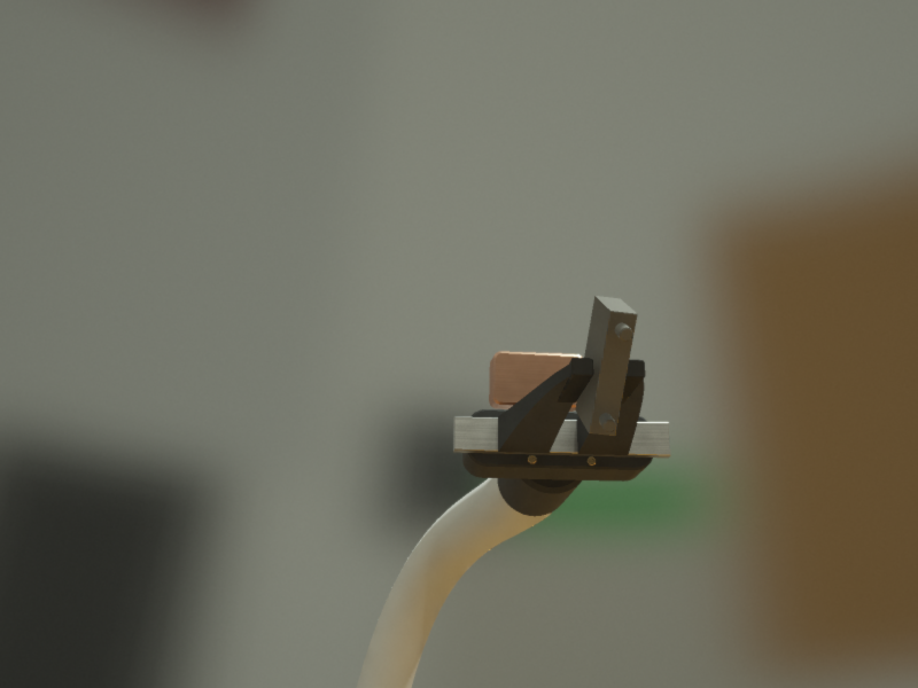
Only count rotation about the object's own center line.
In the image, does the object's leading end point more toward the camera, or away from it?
toward
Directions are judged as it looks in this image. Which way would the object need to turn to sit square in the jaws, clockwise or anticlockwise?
anticlockwise
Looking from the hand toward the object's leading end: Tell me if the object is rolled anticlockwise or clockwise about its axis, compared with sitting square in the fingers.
anticlockwise
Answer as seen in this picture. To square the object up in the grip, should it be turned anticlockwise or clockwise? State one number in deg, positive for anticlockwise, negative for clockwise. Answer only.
5
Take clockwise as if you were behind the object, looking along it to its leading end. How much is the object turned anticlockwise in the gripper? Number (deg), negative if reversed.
5
